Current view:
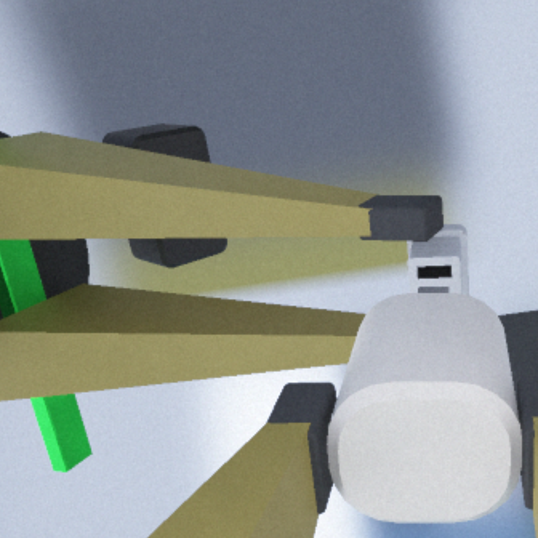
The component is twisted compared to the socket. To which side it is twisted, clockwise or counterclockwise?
Clockwise
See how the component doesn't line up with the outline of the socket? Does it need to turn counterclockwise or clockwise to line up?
counterclockwise
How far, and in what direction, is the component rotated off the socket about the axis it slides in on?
3 degrees clockwise
